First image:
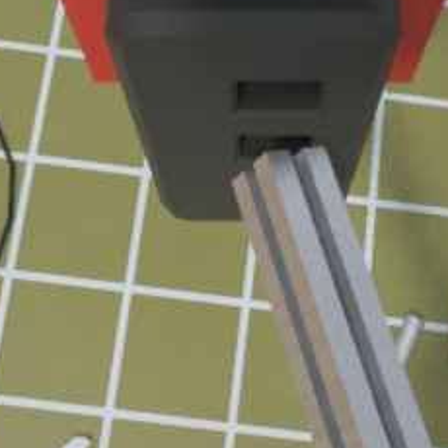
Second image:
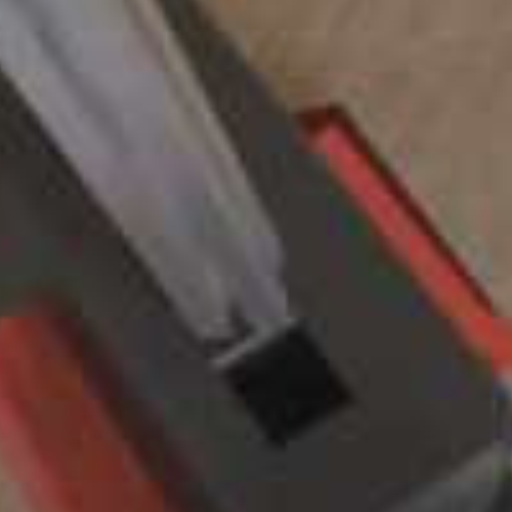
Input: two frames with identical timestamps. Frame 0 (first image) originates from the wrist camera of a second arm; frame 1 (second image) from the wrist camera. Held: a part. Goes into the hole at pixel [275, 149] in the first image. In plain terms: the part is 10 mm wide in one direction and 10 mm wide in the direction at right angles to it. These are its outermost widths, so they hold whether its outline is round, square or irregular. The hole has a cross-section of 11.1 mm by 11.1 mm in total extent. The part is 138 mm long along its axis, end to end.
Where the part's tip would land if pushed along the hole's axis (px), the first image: (277, 126)
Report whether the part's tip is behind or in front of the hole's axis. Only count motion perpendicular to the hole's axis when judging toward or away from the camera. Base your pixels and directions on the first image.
In front
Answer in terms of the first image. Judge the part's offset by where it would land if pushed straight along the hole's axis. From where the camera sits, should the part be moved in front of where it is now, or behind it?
behind
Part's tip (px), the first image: (277, 164)
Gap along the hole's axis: 5.8 mm
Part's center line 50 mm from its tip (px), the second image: (155, 152)
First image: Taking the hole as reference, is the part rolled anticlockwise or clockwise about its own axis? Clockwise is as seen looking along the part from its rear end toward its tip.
Clockwise
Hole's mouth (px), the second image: (186, 244)
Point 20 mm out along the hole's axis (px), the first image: (276, 278)
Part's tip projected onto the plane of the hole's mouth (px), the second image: (235, 311)
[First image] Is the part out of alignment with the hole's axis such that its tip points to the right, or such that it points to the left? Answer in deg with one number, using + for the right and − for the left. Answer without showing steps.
-17
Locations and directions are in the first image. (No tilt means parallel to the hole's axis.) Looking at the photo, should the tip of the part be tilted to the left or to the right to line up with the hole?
To the right.
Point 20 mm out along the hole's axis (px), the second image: (198, 163)
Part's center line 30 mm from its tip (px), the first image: (347, 374)
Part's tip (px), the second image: (239, 290)
